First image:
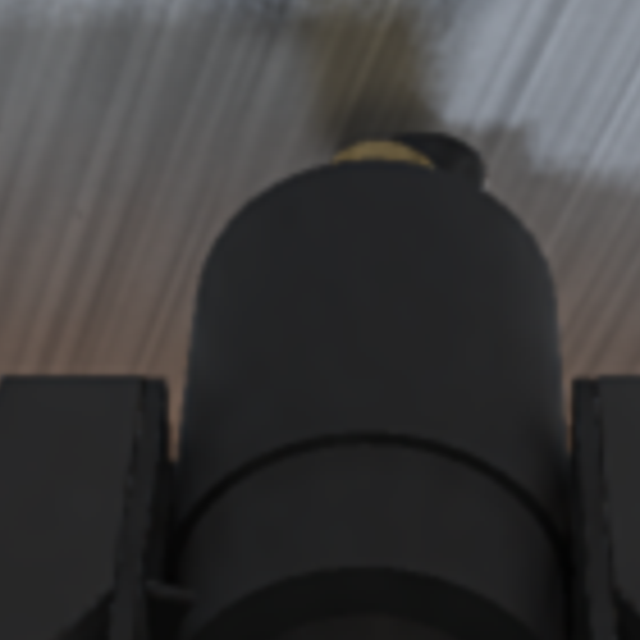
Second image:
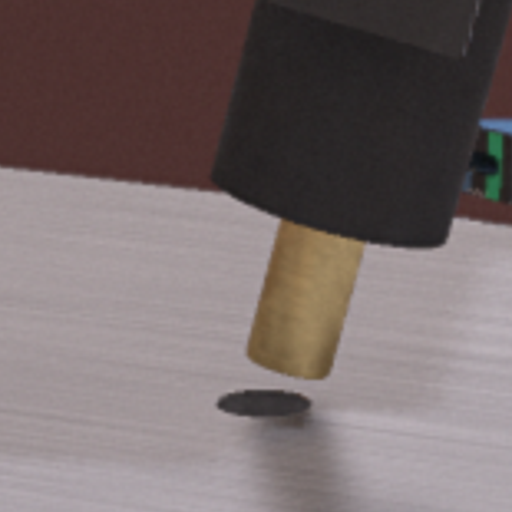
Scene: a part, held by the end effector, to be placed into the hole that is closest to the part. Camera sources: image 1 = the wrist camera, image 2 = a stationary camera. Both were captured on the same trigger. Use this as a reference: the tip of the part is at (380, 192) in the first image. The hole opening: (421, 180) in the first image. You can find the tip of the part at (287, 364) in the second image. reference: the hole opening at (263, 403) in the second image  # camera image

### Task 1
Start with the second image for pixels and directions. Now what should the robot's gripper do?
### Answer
Swing the part's tail end 15° left, pivoting on its tip. Move the part 2.0 mm left and 2.4 mm toward the camera. Then guide it straight in.
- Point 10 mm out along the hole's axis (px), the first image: (429, 299)
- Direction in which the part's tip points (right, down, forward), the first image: [-0.02, -0.59, 0.81]
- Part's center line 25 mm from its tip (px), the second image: (363, 81)
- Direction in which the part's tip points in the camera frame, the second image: [-0.29, 0.92, 0.27]
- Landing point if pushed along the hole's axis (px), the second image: (287, 395)
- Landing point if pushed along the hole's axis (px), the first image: (378, 161)
